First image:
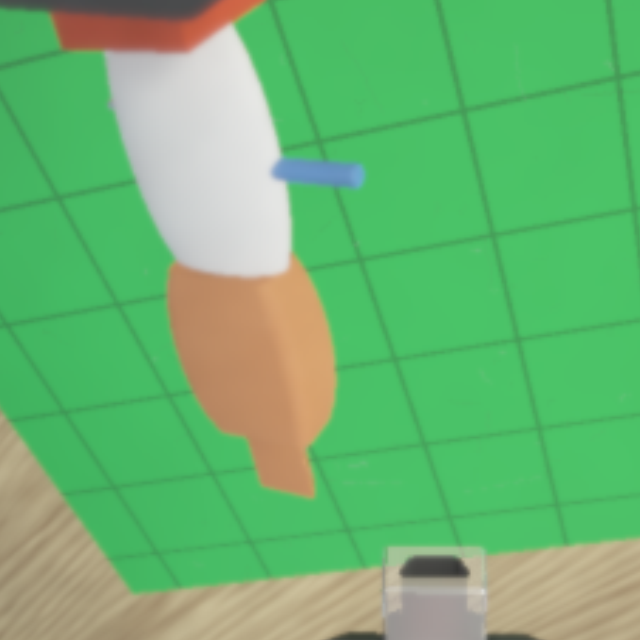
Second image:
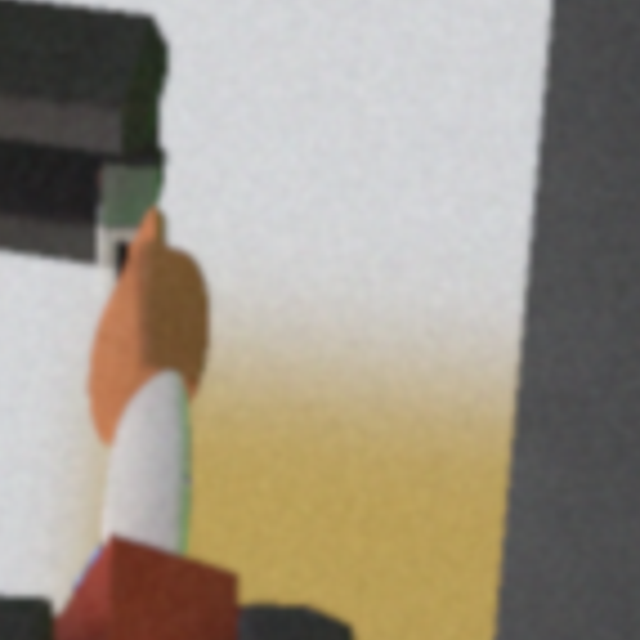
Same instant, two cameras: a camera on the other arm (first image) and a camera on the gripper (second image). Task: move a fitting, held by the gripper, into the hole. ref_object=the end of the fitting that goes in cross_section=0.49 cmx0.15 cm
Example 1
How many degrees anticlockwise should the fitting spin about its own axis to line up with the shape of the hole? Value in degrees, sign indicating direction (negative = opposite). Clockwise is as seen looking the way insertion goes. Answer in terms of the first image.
+23
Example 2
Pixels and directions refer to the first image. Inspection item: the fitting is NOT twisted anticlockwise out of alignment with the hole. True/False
True
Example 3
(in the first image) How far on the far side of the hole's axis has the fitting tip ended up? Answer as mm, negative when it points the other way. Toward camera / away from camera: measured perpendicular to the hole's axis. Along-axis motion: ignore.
+2.9
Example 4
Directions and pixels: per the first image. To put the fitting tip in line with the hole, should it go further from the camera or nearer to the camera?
nearer
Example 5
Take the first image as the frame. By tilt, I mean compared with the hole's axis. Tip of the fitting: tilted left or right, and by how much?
Right by 6°
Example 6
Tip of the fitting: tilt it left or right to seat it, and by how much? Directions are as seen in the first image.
Left by 6°
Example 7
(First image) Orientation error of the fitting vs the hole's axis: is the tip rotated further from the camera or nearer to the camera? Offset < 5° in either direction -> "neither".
neither
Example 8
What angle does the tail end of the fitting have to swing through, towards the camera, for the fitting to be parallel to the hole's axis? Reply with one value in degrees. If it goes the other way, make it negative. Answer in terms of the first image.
+1
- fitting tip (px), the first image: (291, 485)
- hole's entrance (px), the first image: (434, 566)
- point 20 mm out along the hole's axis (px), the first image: (433, 373)
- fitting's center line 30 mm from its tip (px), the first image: (195, 131)
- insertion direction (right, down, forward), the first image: [0.04, 0.77, 0.64]
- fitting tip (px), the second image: (150, 229)
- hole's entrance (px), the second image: (128, 263)
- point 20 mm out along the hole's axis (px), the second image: (121, 445)
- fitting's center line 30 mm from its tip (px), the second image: (146, 515)
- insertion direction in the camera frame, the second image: [0.05, -0.69, 0.72]
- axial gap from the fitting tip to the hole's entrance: 7.4 mm
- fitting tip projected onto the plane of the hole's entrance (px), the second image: (151, 166)
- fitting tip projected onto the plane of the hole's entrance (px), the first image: (299, 549)
